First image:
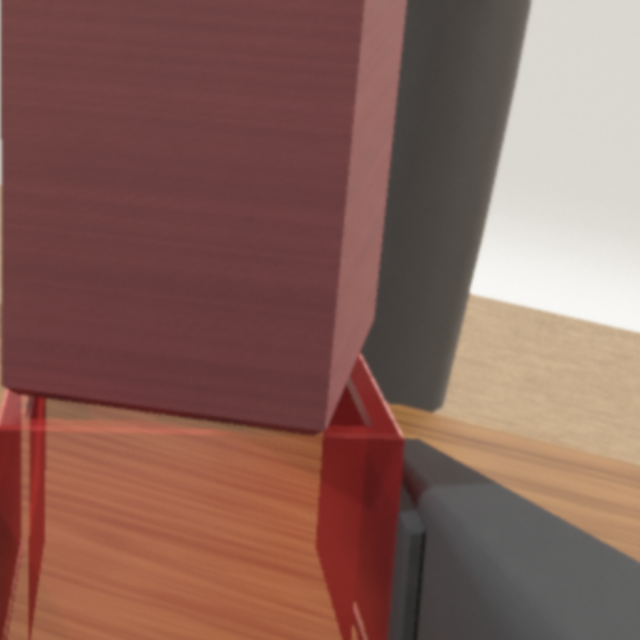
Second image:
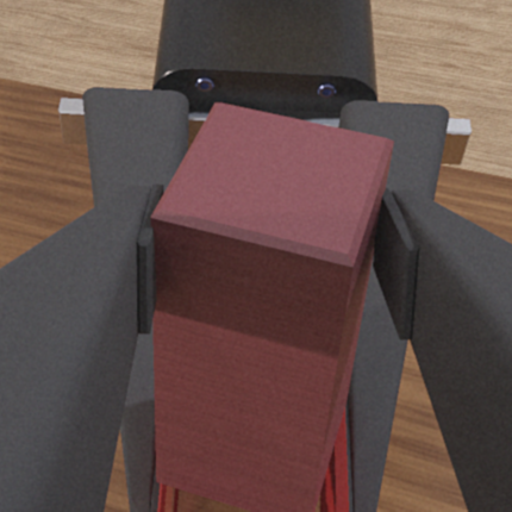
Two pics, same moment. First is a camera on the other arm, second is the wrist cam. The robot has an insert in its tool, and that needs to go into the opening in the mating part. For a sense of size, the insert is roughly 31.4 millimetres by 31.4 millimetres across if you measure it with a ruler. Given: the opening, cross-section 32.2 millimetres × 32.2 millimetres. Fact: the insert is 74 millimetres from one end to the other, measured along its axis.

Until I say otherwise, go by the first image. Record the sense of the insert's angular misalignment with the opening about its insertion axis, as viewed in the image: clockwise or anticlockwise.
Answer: clockwise
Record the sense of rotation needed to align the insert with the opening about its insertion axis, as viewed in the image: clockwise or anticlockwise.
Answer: anticlockwise
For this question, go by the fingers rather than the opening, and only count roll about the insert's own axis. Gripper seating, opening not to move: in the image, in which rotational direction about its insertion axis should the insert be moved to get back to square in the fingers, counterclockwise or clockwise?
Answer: Counterclockwise
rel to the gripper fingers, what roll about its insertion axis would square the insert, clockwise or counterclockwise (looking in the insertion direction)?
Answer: counterclockwise
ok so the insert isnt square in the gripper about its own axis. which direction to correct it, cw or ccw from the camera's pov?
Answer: ccw
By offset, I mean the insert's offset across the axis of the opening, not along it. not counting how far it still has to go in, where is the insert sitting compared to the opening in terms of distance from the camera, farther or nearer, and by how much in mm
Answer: nearer, 2.8 mm
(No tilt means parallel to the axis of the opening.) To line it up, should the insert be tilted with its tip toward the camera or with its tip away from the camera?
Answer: Tilt it 7° with its tip toward the camera.
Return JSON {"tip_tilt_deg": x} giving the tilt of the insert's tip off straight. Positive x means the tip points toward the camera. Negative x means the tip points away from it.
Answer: {"tip_tilt_deg": -7}
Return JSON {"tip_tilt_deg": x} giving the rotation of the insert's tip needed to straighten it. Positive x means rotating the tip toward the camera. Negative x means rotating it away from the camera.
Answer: {"tip_tilt_deg": 7}
